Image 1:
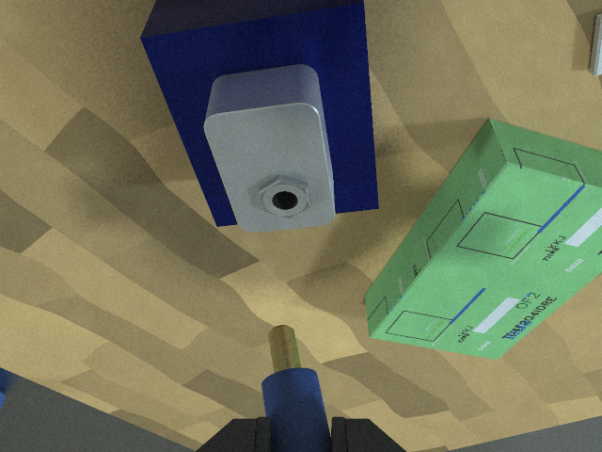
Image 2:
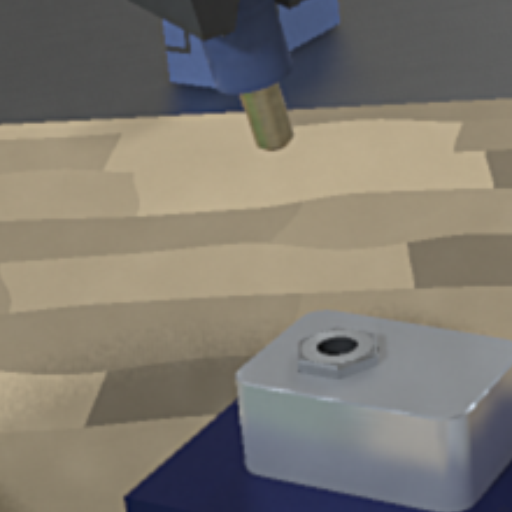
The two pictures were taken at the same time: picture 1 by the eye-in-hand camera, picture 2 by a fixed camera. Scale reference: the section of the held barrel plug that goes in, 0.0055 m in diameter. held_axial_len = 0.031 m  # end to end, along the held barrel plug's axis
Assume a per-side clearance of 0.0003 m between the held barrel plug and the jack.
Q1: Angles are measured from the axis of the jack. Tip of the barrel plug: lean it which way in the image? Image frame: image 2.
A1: Left
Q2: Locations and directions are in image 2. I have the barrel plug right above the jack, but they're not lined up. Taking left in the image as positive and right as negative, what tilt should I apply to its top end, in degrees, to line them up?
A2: -11°
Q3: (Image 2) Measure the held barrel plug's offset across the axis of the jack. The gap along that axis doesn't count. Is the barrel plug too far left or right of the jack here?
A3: left
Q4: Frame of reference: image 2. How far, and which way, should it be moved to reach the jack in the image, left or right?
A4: 5.7 mm right
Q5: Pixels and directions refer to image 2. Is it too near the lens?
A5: No
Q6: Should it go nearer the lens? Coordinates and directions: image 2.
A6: Yes
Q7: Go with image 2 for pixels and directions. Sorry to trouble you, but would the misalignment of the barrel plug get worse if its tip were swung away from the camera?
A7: Yes
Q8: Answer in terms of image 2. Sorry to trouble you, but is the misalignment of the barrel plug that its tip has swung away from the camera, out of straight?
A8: Yes
